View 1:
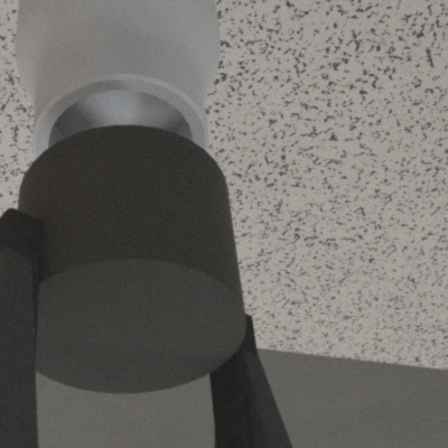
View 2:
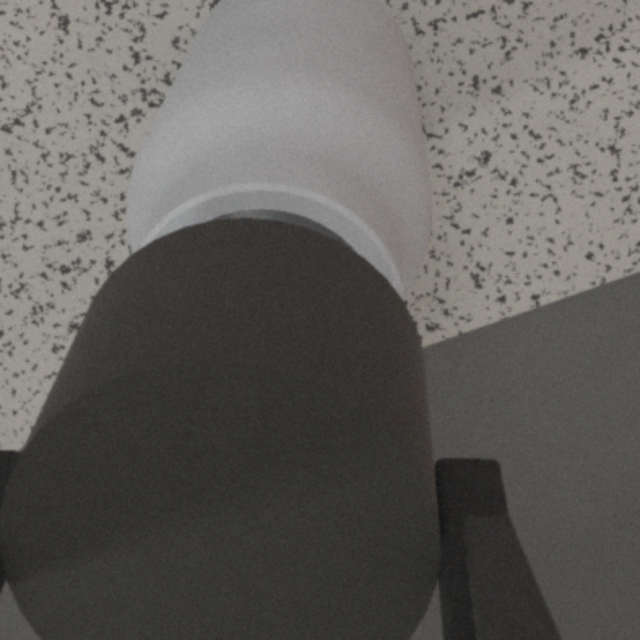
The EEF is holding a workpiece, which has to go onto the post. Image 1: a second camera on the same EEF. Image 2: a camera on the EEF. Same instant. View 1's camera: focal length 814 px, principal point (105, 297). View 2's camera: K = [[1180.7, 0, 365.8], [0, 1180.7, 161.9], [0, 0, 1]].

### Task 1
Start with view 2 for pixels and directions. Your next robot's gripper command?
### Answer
It's lined up and straight, so guide it straight on.
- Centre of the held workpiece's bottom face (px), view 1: (123, 203)
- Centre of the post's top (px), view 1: (120, 148)
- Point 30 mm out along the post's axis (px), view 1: (124, 266)
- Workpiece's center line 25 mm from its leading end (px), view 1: (126, 312)
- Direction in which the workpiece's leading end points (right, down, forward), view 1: [-0.01, -0.80, 0.60]
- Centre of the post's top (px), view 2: (264, 315)
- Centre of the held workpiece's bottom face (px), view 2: (251, 376)
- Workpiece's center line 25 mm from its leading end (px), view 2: (226, 520)
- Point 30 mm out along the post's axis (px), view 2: (241, 460)
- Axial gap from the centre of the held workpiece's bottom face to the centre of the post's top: 14.6 mm
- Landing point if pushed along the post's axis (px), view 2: (261, 313)
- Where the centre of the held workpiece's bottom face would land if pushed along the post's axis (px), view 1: (121, 149)
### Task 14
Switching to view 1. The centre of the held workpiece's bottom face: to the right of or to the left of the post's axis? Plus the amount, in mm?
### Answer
Right, 0.1 mm
